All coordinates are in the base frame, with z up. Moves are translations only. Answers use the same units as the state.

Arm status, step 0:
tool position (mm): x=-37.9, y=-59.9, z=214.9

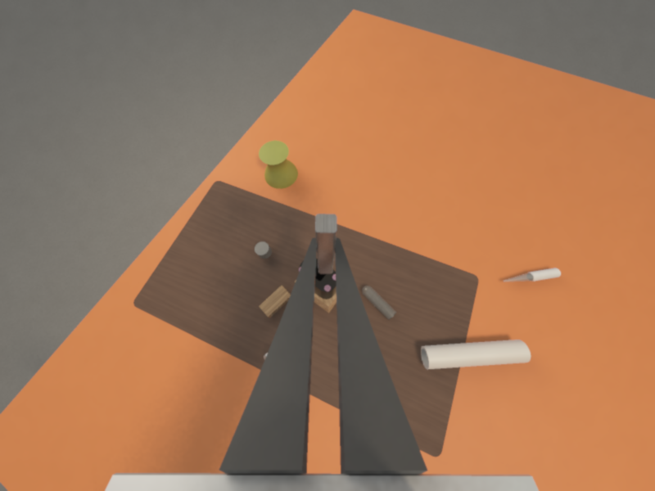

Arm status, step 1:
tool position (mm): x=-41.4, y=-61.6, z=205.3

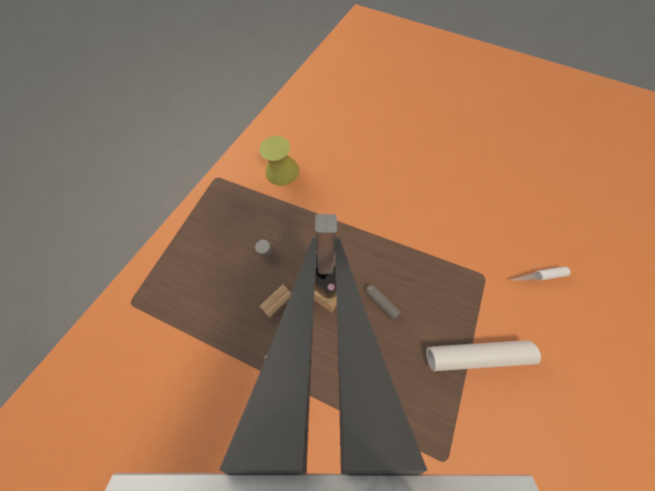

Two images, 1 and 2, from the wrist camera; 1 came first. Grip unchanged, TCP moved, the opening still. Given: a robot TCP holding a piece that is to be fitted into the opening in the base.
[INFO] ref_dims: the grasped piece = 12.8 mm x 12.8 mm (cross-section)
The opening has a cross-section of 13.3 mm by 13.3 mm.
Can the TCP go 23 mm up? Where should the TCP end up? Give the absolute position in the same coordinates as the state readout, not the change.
x=-41.4, y=-61.6, z=228.3
